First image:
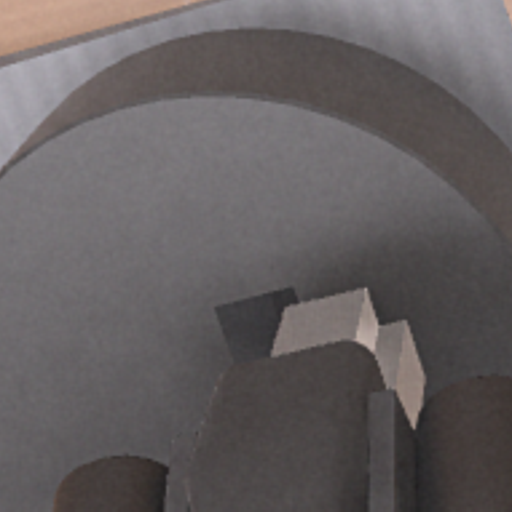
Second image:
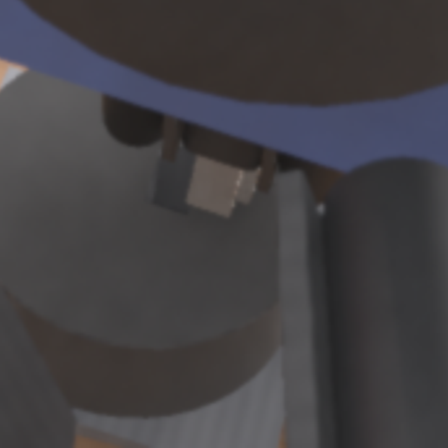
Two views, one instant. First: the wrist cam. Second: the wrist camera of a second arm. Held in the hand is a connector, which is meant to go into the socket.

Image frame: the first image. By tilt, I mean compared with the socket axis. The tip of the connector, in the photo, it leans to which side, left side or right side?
left

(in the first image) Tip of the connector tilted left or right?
Left

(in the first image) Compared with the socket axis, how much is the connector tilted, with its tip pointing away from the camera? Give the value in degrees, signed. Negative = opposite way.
0.0

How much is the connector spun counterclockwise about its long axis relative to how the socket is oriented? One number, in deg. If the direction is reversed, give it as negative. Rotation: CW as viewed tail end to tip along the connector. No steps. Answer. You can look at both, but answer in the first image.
-1.7

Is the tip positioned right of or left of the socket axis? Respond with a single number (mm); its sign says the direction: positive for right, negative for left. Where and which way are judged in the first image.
5.3

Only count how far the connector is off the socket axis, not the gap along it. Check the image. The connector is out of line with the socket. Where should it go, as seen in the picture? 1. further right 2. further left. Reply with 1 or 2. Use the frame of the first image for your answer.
2

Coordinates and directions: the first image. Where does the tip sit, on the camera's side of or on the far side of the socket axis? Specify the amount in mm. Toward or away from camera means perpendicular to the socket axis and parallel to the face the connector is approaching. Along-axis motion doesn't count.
3.4 mm to the camera's side
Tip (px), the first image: [348, 362]
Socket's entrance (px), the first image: [277, 362]
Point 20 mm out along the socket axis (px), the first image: [229, 493]
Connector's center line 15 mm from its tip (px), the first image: [327, 462]
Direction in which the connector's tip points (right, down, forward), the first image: [0.14, -0.21, 0.97]
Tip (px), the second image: [217, 180]
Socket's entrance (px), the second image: [175, 177]
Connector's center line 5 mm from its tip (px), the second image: [222, 159]
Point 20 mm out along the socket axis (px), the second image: [192, 89]
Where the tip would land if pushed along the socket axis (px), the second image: [215, 191]
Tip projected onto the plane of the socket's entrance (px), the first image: [352, 347]

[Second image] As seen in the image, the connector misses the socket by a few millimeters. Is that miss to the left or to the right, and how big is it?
To the right, 6.3 mm

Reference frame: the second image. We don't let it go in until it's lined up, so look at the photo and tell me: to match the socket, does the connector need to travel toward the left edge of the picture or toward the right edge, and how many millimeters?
Toward the left edge, 6.3 mm

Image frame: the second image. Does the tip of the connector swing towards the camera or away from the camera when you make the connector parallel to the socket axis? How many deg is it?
1.2° towards
